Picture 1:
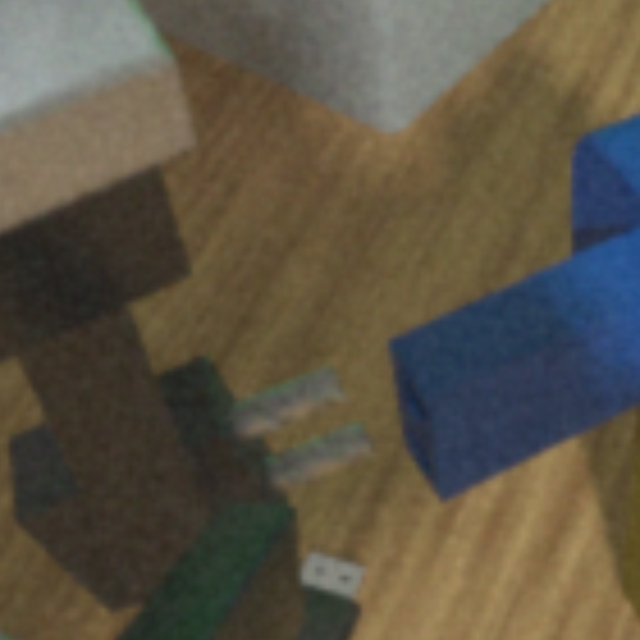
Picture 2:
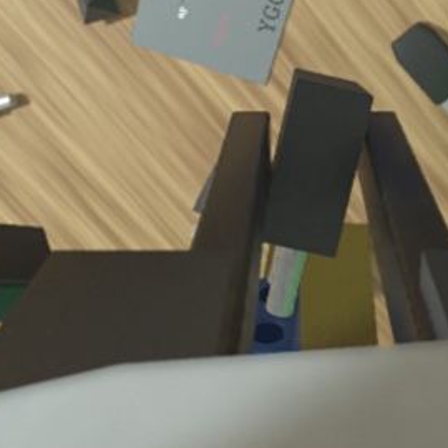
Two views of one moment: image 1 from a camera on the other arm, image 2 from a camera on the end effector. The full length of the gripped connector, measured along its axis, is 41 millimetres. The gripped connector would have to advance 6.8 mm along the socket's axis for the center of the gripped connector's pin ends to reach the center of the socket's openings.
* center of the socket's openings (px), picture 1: (414, 425)
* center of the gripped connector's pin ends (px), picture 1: (353, 410)
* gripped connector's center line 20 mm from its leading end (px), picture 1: (206, 470)
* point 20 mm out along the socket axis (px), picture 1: (271, 493)
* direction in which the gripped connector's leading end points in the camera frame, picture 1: [0.93, -0.37, 0.05]
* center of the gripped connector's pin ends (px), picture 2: (279, 295)
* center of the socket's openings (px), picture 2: (270, 310)
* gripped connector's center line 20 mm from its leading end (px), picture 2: (303, 192)
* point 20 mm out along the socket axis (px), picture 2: (269, 217)
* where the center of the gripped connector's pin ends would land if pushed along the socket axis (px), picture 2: (279, 327)
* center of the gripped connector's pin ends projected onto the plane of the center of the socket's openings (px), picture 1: (402, 387)
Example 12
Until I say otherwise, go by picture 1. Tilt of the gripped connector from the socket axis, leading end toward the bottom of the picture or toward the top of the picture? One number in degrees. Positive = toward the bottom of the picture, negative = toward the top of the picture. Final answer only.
4
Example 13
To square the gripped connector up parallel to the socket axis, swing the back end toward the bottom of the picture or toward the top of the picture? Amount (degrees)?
down, 4°
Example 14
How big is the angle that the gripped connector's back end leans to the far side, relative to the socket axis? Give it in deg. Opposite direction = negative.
17
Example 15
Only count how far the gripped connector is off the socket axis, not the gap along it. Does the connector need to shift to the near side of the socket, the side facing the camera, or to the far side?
far
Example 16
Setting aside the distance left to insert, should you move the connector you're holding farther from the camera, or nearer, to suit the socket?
Farther
